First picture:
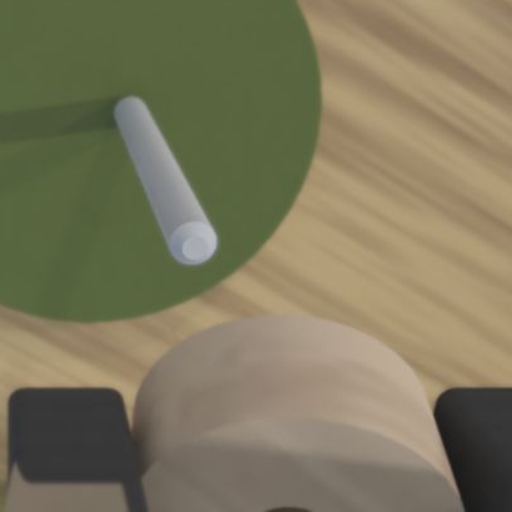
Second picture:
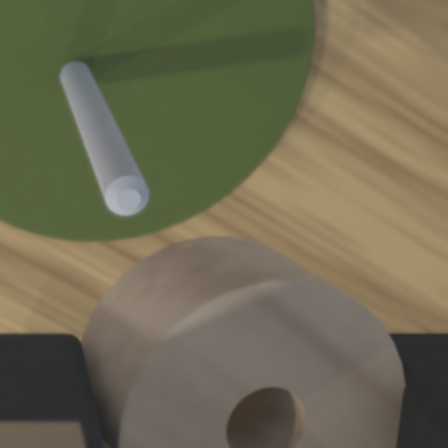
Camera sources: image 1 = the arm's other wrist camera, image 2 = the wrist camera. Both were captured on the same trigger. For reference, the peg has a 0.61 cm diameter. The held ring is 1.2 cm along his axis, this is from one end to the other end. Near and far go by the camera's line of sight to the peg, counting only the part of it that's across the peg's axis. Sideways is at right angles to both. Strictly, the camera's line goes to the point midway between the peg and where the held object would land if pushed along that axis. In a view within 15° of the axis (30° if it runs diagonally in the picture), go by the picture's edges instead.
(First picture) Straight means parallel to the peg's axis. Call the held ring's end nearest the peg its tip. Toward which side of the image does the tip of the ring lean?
Right
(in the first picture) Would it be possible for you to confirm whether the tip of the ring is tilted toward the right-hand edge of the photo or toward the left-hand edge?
It is tilted toward the right-hand edge.
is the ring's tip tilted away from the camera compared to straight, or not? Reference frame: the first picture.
no
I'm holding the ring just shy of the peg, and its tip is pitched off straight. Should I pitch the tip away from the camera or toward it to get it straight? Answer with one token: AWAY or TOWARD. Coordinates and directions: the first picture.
AWAY
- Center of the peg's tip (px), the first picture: [195, 248]
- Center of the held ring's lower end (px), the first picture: [276, 425]
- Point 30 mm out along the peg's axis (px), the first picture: [257, 378]
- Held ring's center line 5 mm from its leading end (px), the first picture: [281, 468]
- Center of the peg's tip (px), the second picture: [128, 200]
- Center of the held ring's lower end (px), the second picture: [201, 360]
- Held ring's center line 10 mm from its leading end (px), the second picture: [253, 413]
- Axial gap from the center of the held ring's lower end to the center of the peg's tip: 3.7 cm
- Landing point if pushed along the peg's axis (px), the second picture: [131, 199]
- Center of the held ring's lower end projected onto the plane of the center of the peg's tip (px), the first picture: [192, 248]
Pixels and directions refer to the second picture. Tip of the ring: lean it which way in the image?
Right
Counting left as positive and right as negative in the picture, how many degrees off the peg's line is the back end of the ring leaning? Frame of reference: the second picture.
-12.7°
